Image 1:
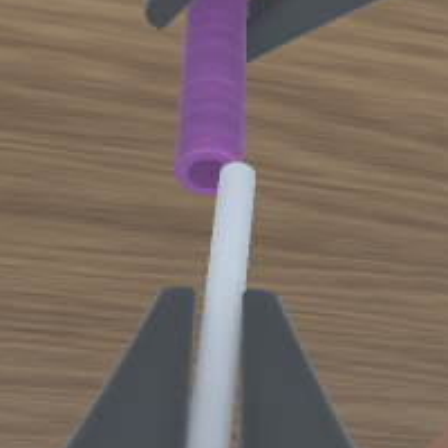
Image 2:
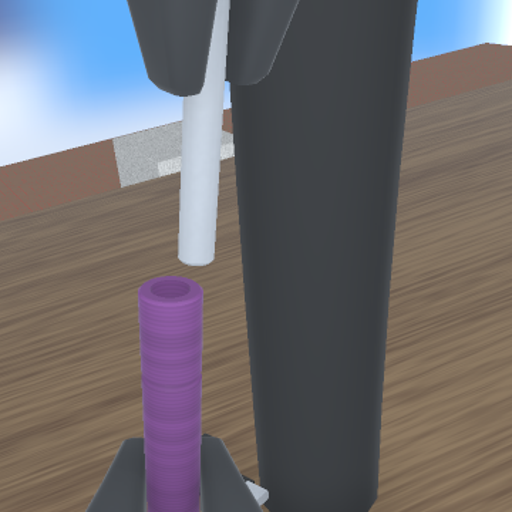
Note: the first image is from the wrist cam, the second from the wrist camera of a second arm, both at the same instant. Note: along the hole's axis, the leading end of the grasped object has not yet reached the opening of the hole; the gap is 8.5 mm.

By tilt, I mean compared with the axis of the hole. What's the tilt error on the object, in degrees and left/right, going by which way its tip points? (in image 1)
3° right
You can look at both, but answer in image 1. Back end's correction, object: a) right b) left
a
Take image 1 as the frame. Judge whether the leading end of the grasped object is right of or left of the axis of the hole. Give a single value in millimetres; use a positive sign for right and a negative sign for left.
4
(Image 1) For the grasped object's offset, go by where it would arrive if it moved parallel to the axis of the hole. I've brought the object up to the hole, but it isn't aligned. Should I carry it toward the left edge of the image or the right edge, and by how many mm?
The left edge, 4 mm
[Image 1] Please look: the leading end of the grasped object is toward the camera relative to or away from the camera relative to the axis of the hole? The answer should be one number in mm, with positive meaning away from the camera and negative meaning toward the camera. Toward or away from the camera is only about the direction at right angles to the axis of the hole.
-10
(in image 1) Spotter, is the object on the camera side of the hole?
Yes
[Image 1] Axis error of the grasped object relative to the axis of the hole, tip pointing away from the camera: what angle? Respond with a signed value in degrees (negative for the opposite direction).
-1
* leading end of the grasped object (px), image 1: (238, 172)
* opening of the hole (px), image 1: (208, 174)
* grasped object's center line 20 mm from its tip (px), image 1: (223, 305)
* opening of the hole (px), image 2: (170, 288)
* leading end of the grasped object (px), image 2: (195, 260)
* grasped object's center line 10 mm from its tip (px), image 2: (199, 176)
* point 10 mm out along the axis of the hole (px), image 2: (169, 218)
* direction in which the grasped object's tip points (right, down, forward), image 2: [-0.04, 0.83, 0.55]
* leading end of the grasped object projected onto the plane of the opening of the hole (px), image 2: (195, 322)
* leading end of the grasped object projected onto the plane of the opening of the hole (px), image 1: (239, 122)
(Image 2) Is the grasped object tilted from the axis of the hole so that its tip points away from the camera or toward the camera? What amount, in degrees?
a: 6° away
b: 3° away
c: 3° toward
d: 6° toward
c
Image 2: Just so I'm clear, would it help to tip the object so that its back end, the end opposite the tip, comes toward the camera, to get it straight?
Yes
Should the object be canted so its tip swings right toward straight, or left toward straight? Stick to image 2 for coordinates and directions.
Right
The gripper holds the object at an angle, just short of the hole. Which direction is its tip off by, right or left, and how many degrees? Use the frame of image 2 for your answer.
Left, 2 degrees
